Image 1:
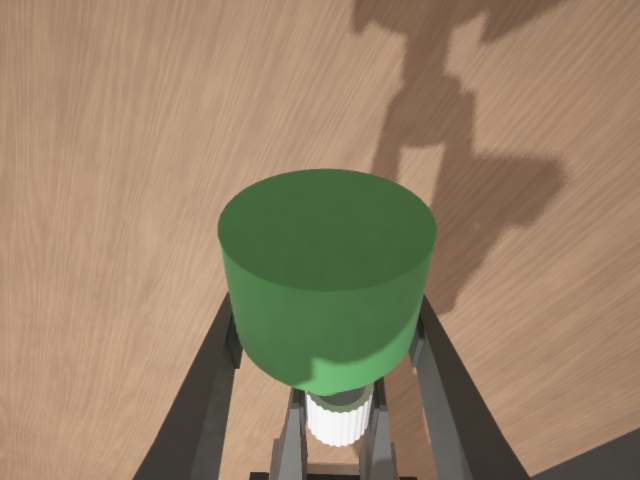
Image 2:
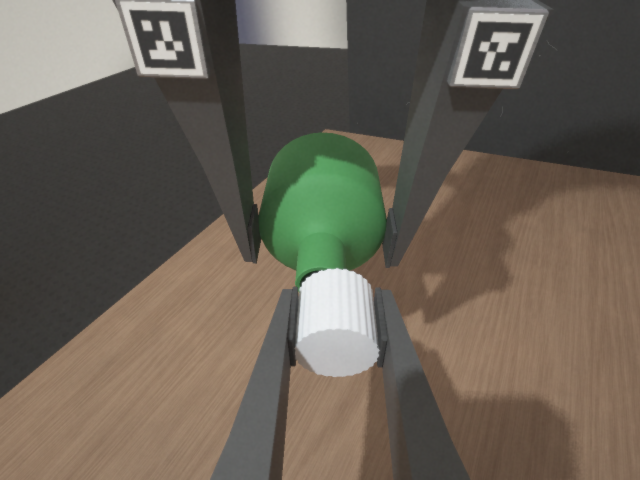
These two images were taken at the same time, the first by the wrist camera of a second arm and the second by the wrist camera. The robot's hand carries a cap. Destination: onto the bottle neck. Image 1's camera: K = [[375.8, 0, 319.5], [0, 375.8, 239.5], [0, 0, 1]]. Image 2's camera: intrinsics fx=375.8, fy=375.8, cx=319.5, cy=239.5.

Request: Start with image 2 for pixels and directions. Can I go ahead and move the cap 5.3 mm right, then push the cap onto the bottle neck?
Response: No. That move goes the wrong way. Move the cap 5.3 mm left. Then slide it straight on.
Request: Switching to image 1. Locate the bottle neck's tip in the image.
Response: [324, 372]
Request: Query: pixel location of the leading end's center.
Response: [339, 379]
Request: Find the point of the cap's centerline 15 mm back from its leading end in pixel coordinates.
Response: [337, 402]
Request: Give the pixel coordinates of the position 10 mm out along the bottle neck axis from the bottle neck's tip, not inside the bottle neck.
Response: [324, 388]
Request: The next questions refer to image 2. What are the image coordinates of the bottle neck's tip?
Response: [320, 285]
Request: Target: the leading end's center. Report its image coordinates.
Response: [335, 294]
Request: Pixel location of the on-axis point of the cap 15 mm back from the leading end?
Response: [336, 330]
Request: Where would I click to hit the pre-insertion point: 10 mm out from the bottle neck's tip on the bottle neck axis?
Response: [320, 307]
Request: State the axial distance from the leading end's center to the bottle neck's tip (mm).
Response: 4.4
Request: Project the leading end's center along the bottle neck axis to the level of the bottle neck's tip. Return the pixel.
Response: [335, 285]
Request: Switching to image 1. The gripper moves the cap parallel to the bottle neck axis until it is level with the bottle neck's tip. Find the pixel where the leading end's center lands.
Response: [339, 372]
